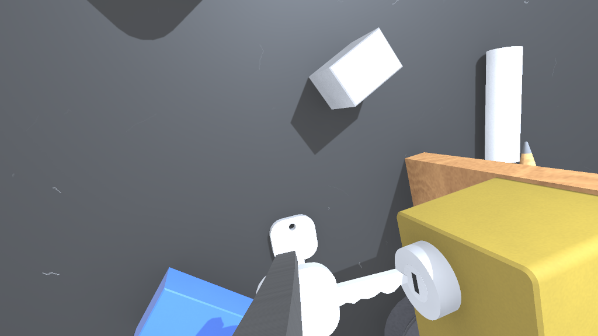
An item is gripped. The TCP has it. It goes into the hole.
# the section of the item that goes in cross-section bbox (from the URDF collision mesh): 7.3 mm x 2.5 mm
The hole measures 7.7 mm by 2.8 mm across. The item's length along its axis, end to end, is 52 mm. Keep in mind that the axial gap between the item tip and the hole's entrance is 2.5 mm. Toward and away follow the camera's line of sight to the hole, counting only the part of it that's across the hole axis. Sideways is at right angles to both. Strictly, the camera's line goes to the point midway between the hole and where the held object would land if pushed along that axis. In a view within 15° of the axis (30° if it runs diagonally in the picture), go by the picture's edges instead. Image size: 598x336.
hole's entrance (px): (415, 283)
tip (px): (405, 277)
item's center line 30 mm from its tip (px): (325, 298)
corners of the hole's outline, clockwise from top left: (411, 271), (416, 275), (419, 294), (414, 290)
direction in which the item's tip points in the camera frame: [0.96, -0.15, 0.24]
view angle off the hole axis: 65.5°
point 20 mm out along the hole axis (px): (364, 304)
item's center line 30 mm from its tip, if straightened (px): (327, 309)
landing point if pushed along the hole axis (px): (411, 275)
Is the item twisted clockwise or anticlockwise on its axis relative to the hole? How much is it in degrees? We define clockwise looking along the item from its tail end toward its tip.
0.0°
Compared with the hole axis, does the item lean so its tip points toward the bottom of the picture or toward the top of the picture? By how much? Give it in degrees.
down, 6.3°
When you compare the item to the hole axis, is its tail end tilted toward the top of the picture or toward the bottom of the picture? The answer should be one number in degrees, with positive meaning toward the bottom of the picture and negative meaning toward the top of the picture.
-6.3
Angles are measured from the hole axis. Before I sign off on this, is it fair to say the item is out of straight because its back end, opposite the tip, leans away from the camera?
No
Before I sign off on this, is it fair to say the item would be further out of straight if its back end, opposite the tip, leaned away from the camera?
No
